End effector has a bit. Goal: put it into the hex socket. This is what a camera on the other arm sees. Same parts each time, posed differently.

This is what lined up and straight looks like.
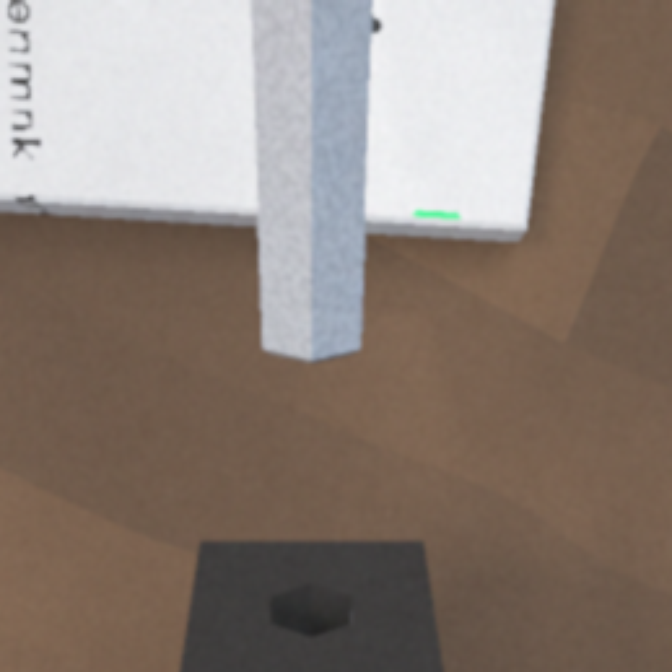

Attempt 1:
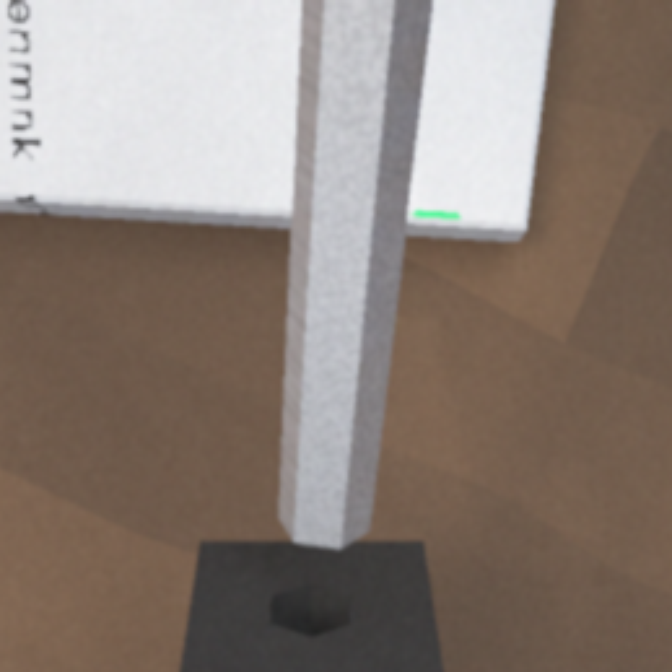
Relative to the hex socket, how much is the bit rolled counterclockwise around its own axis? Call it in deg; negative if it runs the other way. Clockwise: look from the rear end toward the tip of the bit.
+20

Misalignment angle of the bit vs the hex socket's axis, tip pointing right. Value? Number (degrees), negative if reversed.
-4
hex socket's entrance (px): (311, 609)
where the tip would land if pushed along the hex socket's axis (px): (322, 594)

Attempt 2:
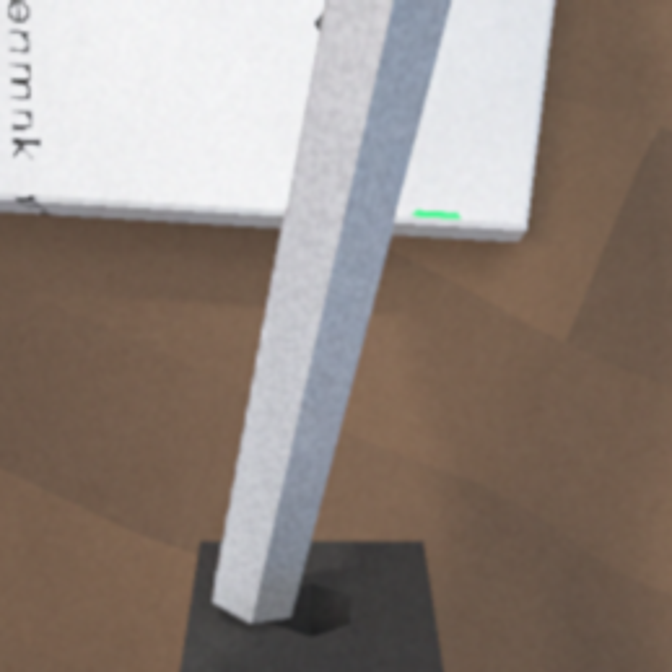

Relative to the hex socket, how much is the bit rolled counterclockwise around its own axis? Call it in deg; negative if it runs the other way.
0

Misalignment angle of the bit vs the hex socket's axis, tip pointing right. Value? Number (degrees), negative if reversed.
-13
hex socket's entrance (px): (311, 609)
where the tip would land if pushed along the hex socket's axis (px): (252, 608)

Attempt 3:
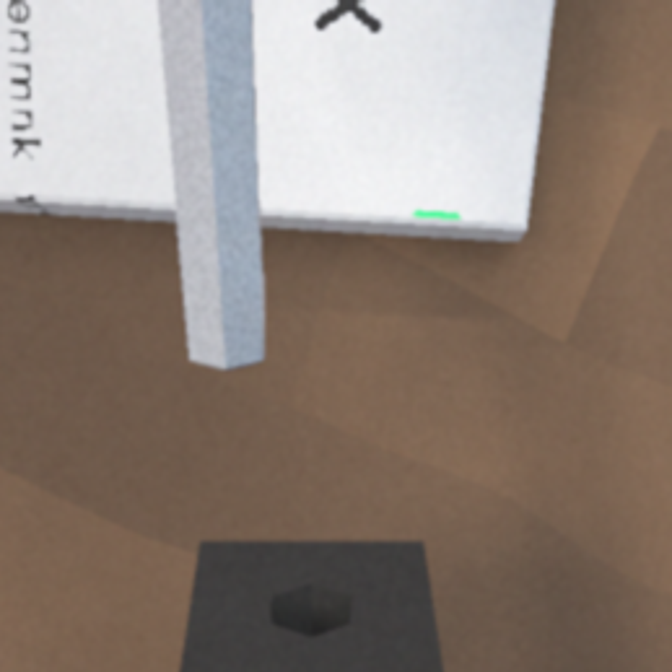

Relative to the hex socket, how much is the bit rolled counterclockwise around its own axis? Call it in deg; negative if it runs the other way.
0

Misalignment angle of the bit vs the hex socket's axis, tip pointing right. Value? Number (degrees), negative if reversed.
0
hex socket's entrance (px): (311, 609)
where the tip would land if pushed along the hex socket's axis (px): (236, 490)

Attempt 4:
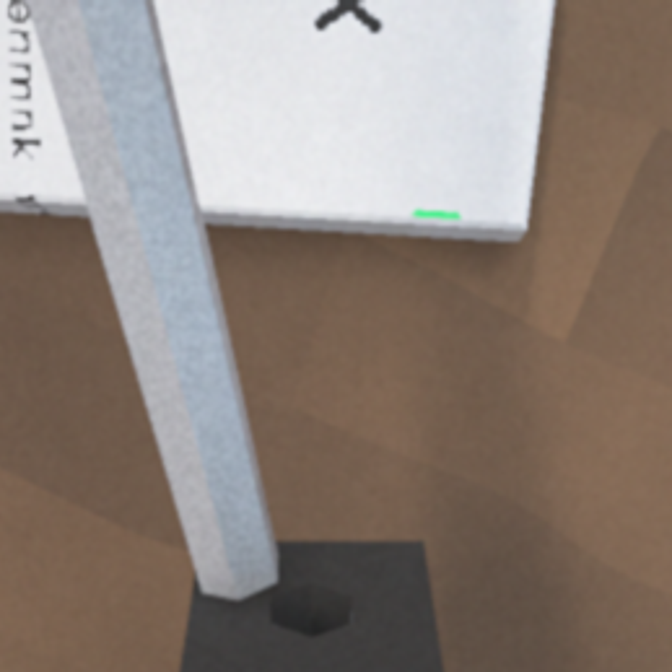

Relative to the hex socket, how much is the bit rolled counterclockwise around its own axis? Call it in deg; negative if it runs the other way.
0

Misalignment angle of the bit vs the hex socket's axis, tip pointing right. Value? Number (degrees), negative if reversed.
+10
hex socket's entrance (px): (311, 609)
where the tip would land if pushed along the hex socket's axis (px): (242, 585)

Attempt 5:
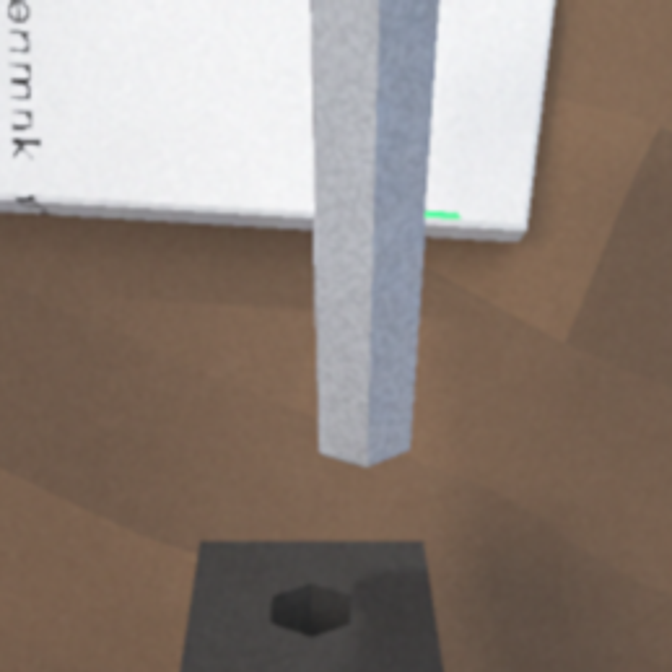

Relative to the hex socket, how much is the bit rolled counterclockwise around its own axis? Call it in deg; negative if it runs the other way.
+2

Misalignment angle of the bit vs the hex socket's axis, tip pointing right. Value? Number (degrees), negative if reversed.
+1
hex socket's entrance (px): (311, 609)
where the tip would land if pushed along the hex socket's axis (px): (356, 607)

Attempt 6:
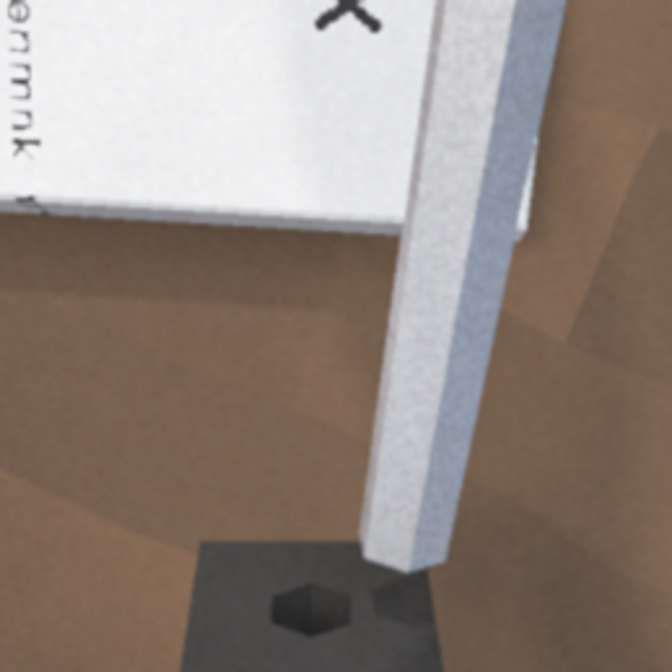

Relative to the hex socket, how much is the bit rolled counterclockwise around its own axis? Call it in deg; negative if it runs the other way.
+3

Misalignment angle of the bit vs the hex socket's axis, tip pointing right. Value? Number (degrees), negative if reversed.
-5
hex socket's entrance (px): (311, 609)
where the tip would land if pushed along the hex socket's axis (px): (396, 606)

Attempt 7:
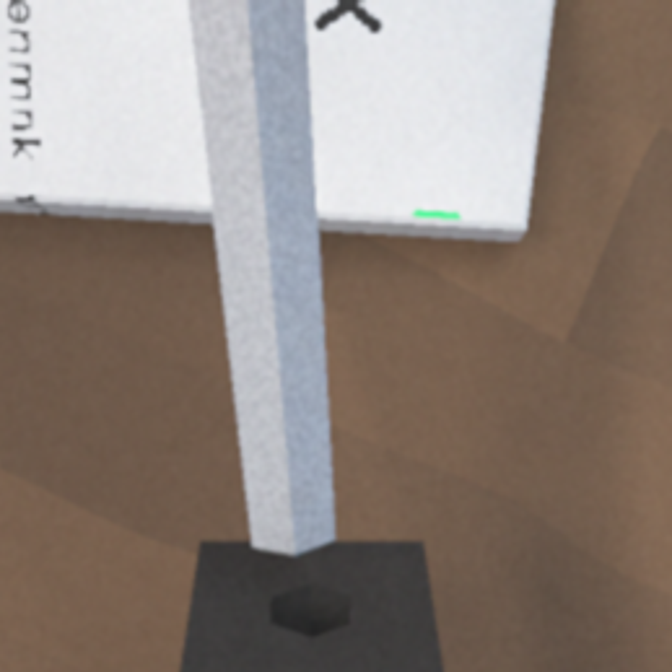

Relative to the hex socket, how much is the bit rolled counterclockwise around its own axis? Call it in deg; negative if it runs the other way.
+4

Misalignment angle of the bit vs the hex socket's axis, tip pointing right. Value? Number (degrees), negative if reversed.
+4
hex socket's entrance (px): (311, 609)
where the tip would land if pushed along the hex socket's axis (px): (294, 605)
